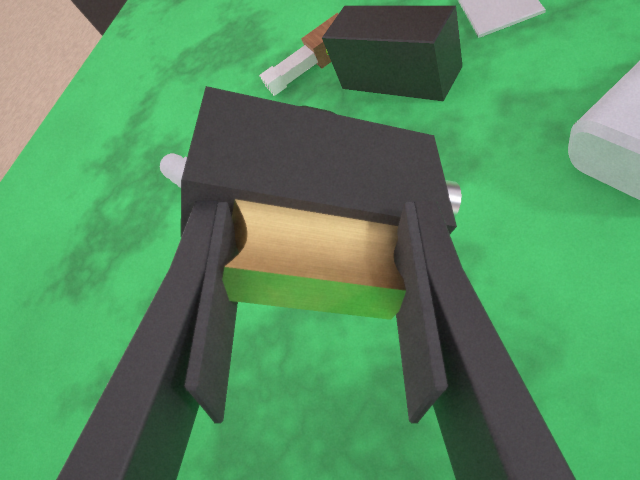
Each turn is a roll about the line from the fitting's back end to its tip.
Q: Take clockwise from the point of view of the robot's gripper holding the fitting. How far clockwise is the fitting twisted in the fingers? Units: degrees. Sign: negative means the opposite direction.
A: 15

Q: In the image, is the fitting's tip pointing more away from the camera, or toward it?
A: away

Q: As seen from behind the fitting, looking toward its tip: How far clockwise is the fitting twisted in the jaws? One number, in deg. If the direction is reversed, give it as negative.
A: 15

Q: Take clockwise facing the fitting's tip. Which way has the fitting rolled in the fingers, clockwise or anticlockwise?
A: anticlockwise
